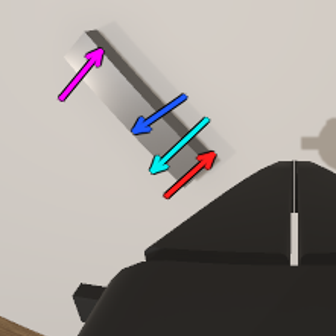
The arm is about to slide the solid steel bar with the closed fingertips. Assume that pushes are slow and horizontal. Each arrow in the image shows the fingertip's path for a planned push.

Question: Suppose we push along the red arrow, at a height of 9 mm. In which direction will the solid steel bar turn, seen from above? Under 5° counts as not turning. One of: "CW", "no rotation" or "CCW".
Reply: CCW
